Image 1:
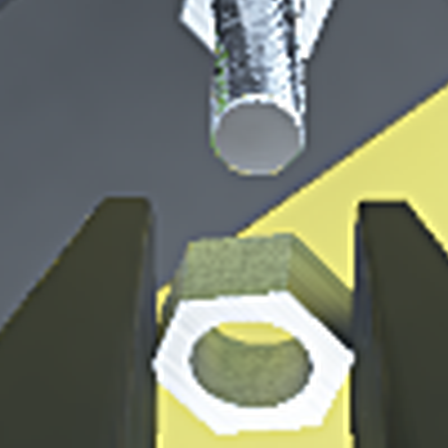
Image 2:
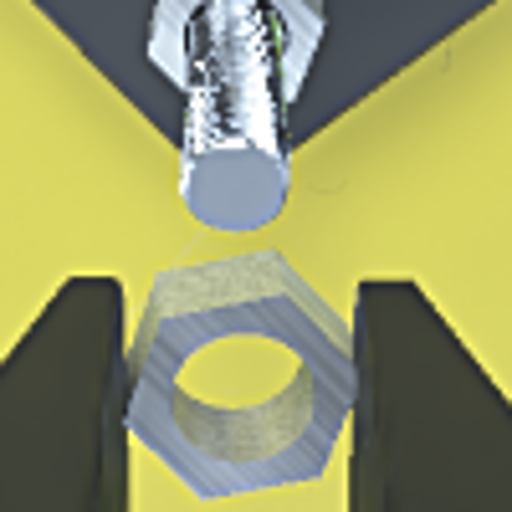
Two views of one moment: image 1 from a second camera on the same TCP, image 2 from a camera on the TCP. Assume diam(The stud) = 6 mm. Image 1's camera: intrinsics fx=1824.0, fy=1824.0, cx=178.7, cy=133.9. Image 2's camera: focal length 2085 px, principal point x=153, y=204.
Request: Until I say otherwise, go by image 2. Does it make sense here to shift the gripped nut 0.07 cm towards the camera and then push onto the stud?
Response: Not yet. That move goes the wrong way. Tilt the gripped nut's rear end 4 deg left and 7 deg away from the camera, pivoting on its leading end. Move the gripped nut 0.07 cm away from the camera. Then guide it straight on.
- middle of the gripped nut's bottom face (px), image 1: x=258, y=300
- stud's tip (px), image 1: x=257, y=137
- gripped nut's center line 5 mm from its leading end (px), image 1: x=251, y=363
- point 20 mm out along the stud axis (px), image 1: x=258, y=328
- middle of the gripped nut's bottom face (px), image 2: x=234, y=347
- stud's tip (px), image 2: x=235, y=188
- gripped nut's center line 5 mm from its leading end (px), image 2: x=243, y=398
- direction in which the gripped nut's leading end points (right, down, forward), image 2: [-0.04, -0.40, 0.92]
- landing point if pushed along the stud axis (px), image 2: x=235, y=177
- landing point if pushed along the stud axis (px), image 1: x=257, y=147
